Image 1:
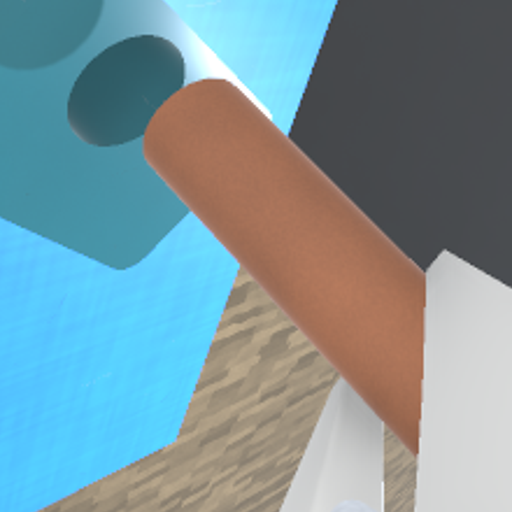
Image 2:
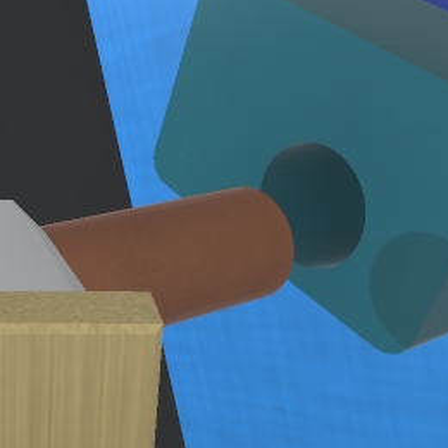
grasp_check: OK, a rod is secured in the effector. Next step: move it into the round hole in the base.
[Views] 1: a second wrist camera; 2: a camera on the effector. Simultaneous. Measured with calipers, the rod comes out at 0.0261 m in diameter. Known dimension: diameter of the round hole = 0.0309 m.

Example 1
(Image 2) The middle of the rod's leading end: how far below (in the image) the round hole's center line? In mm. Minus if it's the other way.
+4.9
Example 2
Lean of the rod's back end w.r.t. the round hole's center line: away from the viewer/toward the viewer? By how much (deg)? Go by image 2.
0°
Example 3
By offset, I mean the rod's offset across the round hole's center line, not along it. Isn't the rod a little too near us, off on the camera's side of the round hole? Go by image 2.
No
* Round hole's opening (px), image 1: (128,92)
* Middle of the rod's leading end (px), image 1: (193,126)
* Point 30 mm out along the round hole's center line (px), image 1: (205,172)
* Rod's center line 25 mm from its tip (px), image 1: (262,197)
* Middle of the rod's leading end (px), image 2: (248,242)
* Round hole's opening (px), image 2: (309,205)
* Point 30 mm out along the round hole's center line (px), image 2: (221,227)
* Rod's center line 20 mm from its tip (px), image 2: (185,258)
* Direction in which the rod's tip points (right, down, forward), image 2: [0.83, -0.17, 0.53]
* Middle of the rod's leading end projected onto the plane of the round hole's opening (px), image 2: (306,227)
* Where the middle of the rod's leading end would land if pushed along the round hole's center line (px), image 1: (142,73)
